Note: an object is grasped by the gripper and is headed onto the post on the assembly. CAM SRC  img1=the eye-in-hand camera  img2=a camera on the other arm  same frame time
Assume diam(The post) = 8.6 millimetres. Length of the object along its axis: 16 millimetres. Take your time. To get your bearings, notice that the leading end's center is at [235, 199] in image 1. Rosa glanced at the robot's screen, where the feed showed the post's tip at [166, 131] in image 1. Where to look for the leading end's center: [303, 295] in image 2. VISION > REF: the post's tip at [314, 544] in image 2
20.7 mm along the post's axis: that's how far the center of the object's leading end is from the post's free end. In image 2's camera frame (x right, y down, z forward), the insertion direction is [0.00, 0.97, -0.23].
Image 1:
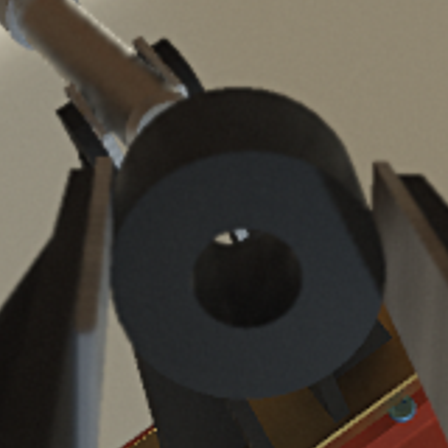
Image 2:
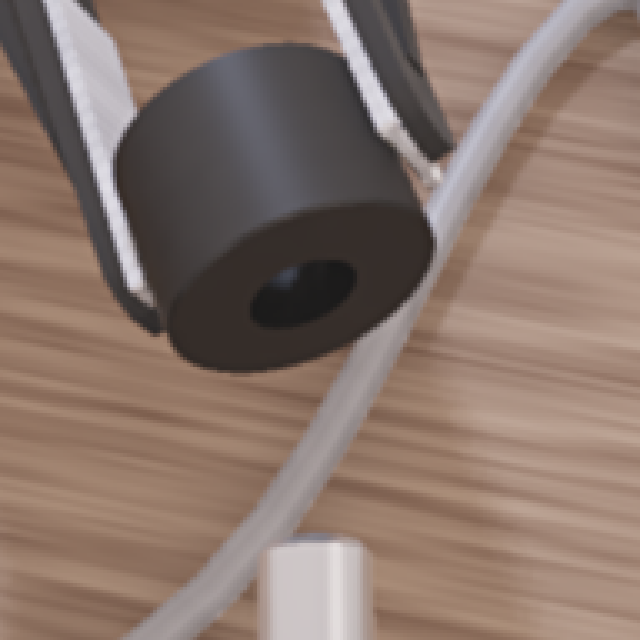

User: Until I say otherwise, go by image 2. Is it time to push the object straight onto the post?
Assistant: Not yet. Swing the object's tail end 18° right and 9° towards the camera, pivoting on its leading end. Move the object 0.1 cm right and 0.1 cm towards the camera. Then slide it straight on.
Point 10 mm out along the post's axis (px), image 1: [201, 165]
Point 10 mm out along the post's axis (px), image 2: [312, 418]
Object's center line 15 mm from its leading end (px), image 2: [243, 148]
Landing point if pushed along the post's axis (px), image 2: [307, 549]
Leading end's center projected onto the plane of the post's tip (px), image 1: [156, 124]
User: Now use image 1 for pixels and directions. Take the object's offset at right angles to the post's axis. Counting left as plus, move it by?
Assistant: -1 mm
